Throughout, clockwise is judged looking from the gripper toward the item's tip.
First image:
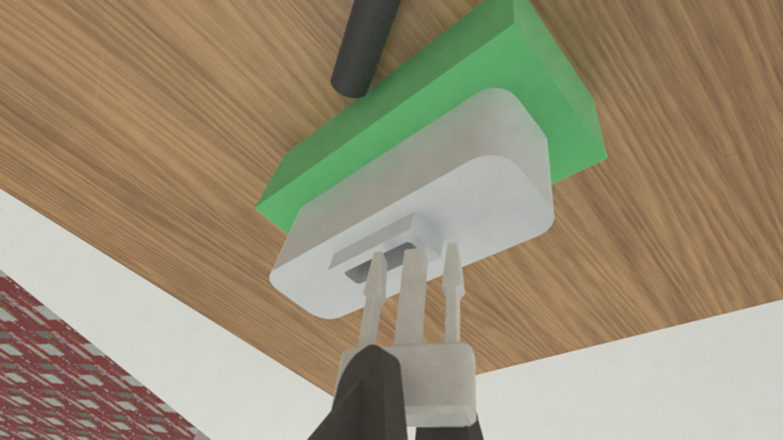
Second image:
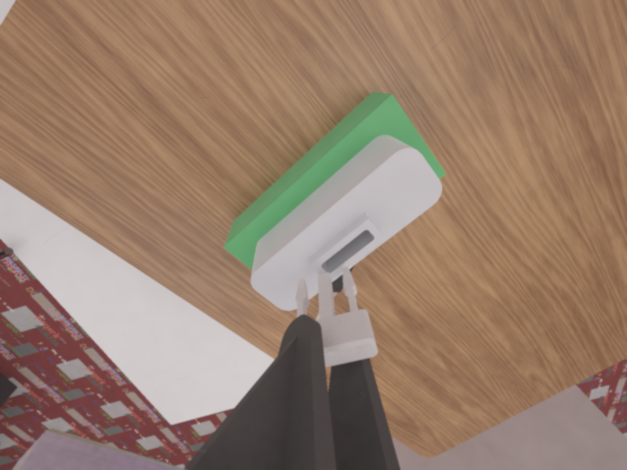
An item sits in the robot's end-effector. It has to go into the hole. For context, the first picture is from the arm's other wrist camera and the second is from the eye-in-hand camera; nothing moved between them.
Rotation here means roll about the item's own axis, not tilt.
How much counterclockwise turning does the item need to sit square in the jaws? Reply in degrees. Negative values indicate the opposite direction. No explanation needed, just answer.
32
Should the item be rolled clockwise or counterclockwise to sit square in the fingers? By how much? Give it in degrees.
counterclockwise, 32°
